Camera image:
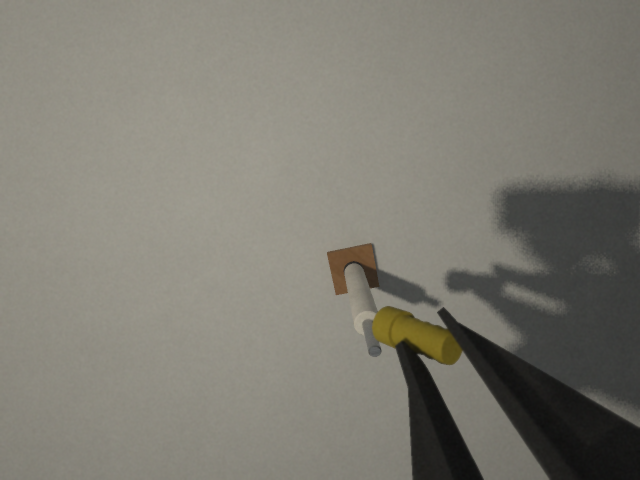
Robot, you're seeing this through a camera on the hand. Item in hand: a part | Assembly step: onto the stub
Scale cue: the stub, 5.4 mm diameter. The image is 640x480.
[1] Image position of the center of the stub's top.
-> [375, 351]
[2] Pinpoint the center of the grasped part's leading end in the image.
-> [385, 324]
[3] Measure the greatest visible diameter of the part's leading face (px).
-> 37 px
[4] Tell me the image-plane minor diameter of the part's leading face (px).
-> 27 px
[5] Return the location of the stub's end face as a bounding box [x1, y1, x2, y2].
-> [369, 346, 380, 356]
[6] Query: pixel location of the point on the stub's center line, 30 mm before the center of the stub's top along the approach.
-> [387, 398]
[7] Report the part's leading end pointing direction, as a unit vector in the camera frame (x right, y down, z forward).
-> [-0.54, -0.07, 0.84]
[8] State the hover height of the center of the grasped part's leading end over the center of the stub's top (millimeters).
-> 10.2 mm
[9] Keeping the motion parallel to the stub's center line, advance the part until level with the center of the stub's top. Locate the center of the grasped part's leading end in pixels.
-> [381, 312]
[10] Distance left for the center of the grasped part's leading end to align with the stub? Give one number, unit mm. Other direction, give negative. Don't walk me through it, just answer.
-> +7.2
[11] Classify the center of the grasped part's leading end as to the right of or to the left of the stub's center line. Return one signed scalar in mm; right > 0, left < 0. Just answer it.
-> +7.2
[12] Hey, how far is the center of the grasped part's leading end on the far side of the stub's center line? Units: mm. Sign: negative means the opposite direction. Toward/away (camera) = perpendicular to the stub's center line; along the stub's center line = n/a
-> -15.8
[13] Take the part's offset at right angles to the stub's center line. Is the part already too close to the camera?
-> Yes
